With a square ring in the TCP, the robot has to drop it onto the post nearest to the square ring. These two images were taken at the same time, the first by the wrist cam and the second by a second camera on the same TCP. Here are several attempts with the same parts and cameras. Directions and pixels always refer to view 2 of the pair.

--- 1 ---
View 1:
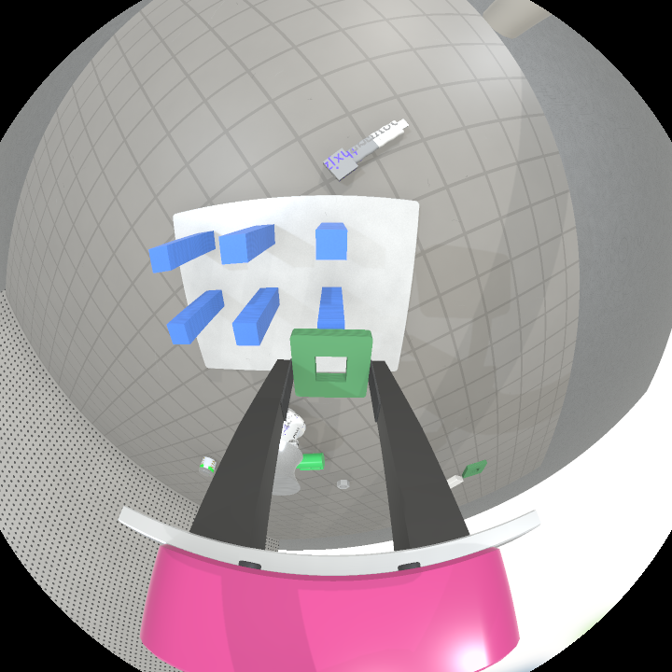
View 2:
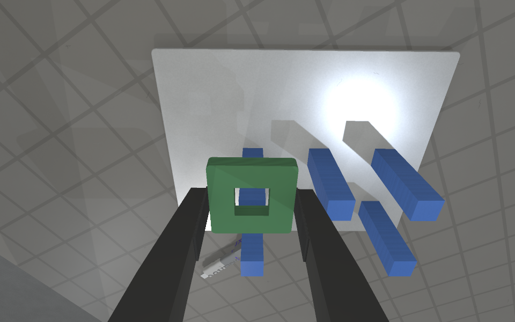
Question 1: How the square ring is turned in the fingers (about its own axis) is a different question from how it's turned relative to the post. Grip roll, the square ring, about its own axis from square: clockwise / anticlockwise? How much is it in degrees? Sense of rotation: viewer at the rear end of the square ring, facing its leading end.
0°
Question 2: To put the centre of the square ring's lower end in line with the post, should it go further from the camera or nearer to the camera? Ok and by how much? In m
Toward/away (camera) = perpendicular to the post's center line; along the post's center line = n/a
0.0132 m further
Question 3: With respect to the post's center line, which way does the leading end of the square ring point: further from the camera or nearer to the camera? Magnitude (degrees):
1° nearer
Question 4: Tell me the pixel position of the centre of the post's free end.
[252, 210]

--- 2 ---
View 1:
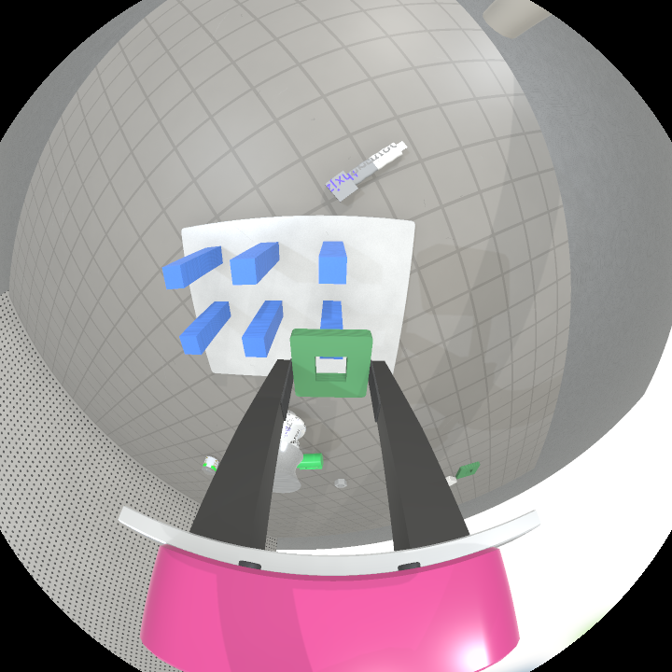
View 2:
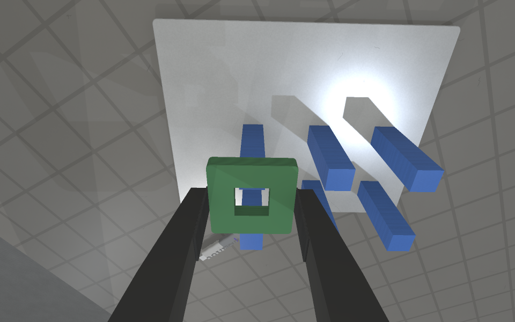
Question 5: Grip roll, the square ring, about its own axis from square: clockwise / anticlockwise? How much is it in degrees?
0°
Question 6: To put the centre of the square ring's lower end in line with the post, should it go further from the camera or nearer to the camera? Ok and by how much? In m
0.0000 m
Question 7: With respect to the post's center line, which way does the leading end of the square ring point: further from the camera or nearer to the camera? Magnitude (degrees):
0°
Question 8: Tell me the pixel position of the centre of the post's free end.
[252, 179]

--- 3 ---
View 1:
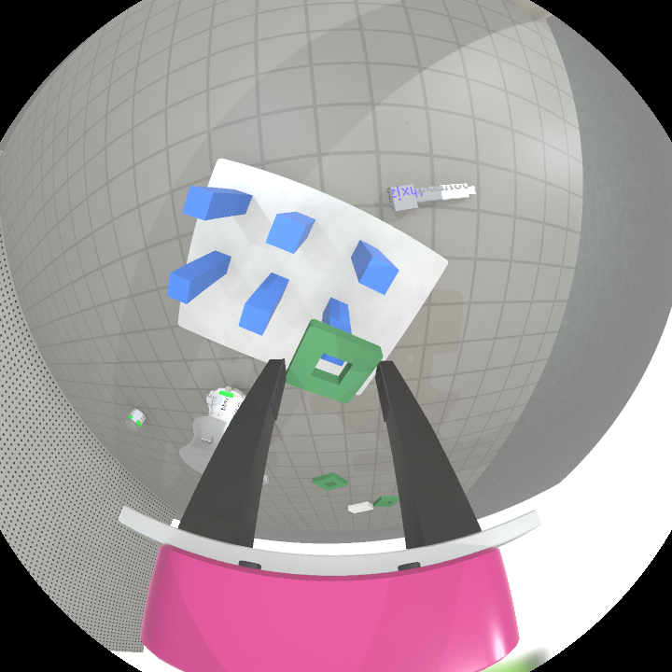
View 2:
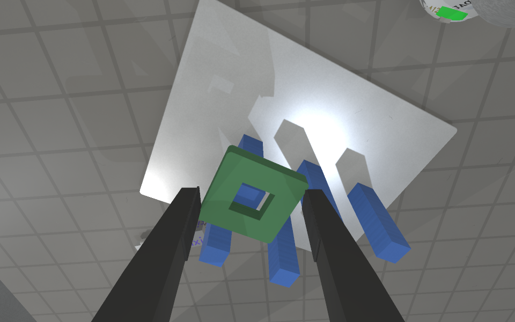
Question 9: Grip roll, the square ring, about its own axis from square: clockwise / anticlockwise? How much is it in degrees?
24° clockwise
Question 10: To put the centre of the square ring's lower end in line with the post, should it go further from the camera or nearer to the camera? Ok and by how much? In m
0.0043 m further
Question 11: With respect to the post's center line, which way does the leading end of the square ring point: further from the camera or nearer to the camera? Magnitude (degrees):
2° further
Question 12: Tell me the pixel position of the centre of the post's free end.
[247, 199]

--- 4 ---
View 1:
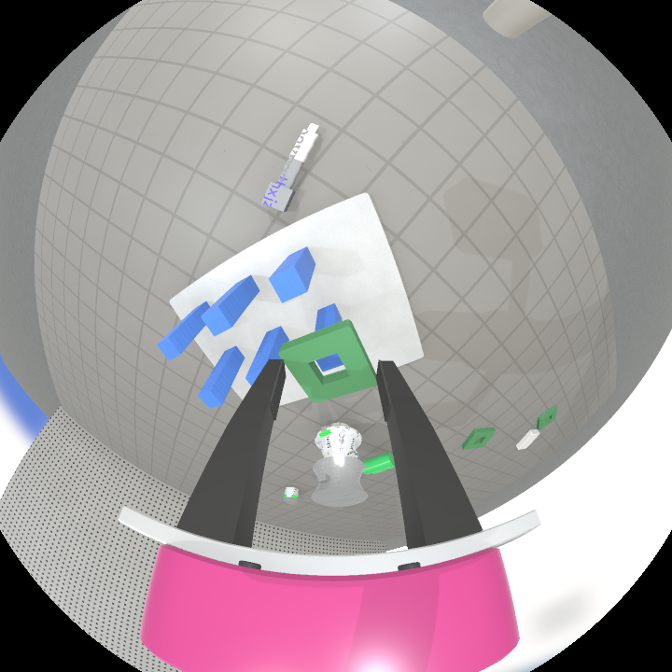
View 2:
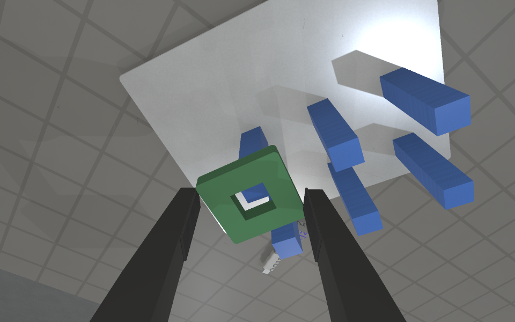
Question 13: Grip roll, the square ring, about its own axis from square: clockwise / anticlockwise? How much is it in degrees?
26° anticlockwise
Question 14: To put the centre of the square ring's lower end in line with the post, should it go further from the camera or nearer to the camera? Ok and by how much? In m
0.0005 m nearer
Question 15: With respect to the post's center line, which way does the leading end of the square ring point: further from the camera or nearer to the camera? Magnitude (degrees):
1° further
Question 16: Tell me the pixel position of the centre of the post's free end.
[254, 188]
